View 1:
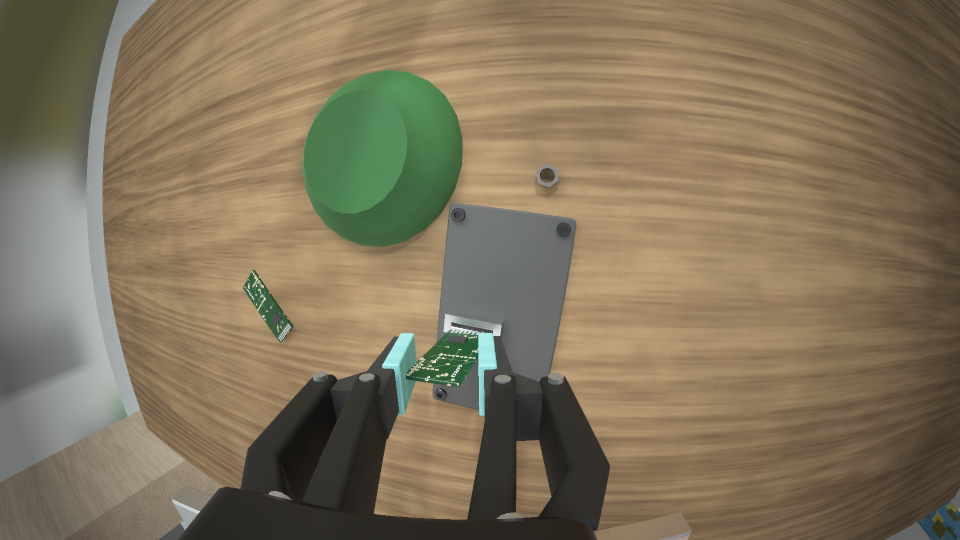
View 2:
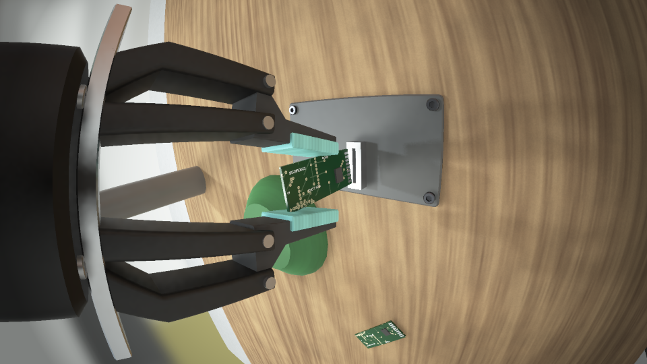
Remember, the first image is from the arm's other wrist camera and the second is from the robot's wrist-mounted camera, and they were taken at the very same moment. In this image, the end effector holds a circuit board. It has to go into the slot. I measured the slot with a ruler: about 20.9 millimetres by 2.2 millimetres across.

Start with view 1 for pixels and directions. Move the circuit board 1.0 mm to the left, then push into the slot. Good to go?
No. Roll the circuit board 7.0° clockwise, as seen from its rear end. Then make that move, and push it straight in.
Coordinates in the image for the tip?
(470, 332)
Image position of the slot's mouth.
(471, 328)
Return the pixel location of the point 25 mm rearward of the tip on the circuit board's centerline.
(454, 353)
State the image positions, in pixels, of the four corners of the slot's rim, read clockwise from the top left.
(451, 322), (493, 330), (492, 334), (451, 326)
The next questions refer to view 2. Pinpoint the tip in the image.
(348, 166)
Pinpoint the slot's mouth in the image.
(354, 166)
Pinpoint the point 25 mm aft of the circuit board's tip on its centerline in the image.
(322, 176)
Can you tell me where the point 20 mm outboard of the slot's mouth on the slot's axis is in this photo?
(334, 173)
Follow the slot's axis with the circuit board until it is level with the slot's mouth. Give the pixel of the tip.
(353, 164)
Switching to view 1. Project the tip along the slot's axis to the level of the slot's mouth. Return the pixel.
(473, 329)
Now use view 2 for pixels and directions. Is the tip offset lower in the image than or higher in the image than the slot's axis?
higher
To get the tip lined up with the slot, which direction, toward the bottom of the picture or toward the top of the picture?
down
